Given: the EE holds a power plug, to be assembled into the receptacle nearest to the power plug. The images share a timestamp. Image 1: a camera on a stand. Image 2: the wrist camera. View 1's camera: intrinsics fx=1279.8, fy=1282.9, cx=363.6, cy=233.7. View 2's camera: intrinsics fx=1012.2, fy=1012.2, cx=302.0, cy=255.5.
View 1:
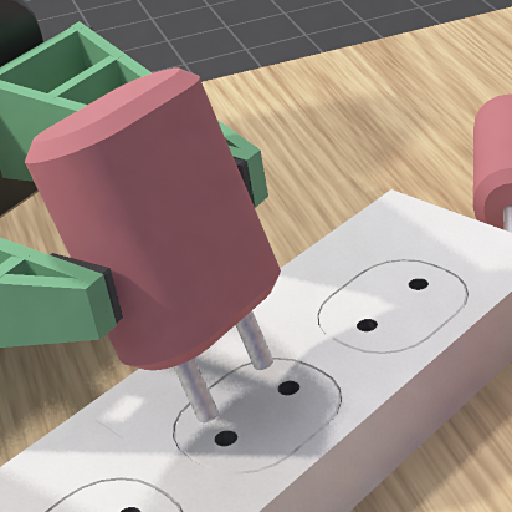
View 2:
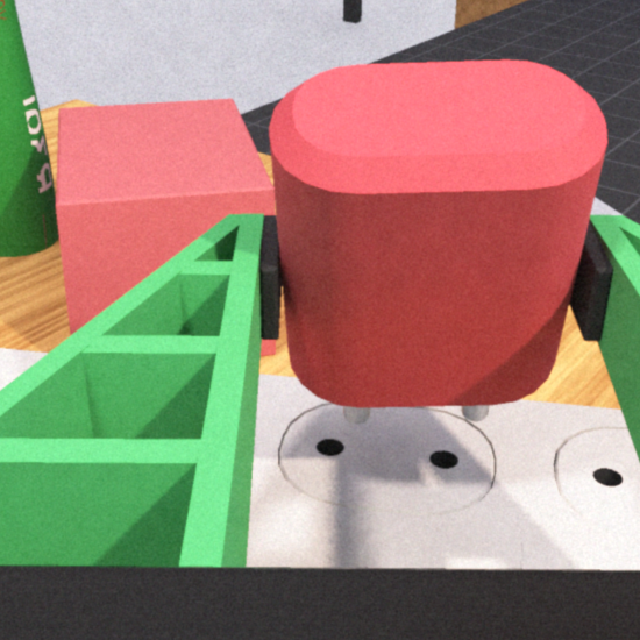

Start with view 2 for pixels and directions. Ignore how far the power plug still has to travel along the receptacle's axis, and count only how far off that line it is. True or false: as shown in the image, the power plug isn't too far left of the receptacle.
True
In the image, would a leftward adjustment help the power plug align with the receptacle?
Yes
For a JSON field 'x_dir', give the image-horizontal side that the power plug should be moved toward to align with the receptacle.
left
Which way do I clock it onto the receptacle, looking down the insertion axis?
Clockwise
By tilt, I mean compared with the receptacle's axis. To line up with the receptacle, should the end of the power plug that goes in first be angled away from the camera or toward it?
toward
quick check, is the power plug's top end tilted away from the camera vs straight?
no
